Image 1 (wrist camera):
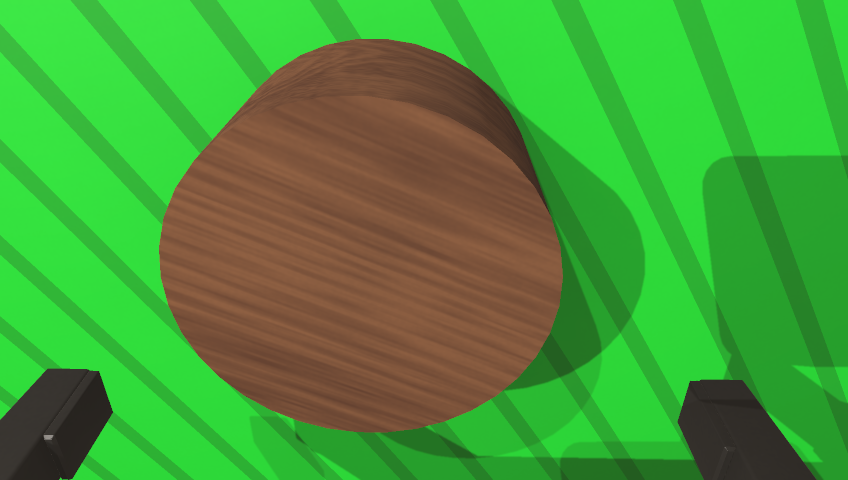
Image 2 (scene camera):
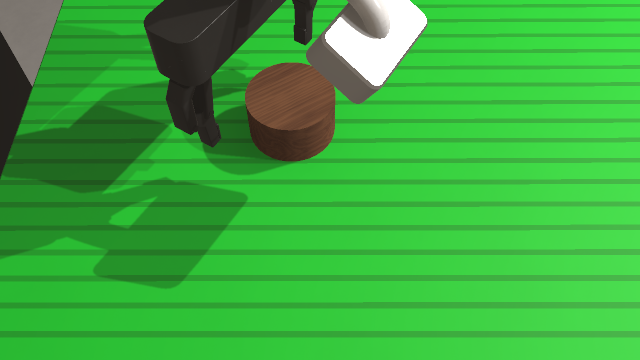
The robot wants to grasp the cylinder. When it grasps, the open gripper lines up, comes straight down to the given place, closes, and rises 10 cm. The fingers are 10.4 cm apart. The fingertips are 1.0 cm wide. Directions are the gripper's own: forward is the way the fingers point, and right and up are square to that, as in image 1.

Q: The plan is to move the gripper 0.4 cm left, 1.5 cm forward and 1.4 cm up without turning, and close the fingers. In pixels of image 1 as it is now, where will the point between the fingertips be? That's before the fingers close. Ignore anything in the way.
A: [378, 286]

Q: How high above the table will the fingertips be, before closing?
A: 2.2 cm

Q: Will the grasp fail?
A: No.

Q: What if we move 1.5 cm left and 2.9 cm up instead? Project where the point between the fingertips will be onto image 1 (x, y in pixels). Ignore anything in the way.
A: [293, 257]

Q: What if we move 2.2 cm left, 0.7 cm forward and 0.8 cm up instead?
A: [275, 335]

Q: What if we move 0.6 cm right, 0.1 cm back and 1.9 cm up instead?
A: [430, 313]

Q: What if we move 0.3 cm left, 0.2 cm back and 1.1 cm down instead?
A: [378, 447]
